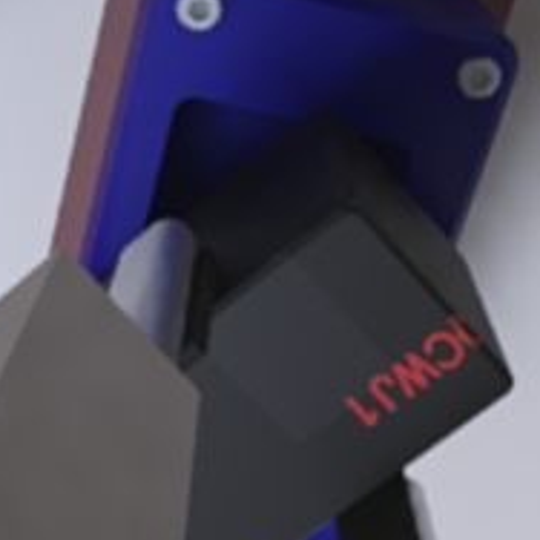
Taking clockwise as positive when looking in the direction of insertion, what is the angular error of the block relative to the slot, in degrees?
35°

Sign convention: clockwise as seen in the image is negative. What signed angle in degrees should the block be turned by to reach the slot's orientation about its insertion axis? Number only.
35

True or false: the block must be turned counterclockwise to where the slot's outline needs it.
True

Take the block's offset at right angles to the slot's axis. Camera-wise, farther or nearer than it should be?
Nearer

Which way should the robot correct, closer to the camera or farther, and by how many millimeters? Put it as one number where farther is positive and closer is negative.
+1 mm

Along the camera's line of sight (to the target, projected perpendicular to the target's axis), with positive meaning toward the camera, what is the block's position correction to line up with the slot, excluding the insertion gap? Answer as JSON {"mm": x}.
{"mm": -1}
